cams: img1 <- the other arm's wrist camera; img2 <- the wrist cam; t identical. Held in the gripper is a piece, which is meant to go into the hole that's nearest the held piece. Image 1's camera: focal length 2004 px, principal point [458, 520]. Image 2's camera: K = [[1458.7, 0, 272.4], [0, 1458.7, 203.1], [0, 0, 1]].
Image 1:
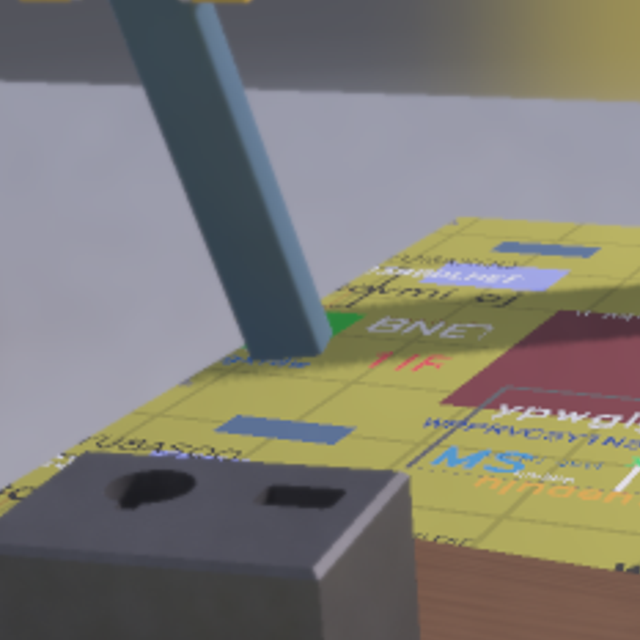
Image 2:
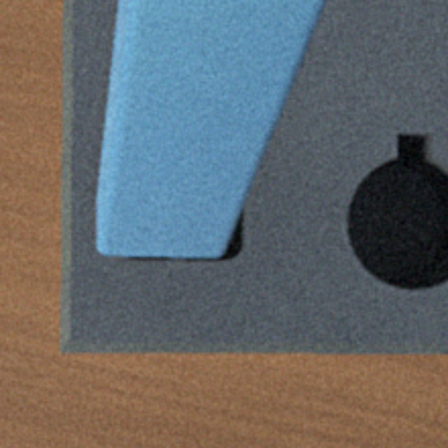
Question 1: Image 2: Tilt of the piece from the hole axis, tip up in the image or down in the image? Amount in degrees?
Down, 18.2°
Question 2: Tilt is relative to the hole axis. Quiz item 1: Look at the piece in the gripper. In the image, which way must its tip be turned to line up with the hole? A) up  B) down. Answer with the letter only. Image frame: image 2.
A
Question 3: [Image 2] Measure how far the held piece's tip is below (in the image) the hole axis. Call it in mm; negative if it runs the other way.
0
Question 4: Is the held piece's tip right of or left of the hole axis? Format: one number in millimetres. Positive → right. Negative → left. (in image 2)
-1
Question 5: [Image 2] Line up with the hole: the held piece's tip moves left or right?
Right
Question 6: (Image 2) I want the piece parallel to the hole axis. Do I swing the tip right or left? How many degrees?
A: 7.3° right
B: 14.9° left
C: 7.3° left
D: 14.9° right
A
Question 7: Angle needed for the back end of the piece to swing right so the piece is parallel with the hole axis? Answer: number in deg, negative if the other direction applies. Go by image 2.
-7.3
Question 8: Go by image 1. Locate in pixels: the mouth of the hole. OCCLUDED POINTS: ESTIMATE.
[299, 496]
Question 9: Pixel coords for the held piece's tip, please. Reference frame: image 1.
[291, 345]
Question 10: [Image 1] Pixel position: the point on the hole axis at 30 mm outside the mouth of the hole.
[284, 322]
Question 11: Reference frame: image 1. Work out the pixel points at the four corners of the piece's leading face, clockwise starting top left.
[262, 335], [334, 329], [320, 356], [248, 361]
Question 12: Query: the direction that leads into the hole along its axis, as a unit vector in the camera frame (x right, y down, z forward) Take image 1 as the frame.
[0.05, 0.92, 0.38]
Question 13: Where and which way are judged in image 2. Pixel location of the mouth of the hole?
[181, 221]
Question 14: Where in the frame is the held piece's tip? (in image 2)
[161, 221]
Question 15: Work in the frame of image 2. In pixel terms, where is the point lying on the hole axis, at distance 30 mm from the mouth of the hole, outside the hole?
[169, 222]
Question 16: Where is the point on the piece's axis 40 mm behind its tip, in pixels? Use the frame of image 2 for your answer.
[204, 51]
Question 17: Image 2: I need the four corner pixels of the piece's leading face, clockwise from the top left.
[97, 185], [225, 188], [226, 258], [96, 255]
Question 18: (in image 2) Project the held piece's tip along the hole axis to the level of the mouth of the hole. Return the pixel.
[173, 220]
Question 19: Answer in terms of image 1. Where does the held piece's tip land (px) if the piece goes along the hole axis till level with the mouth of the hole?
[304, 497]
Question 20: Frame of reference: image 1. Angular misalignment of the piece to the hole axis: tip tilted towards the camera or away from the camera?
Away
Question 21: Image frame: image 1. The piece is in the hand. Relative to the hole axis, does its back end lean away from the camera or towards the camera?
Towards
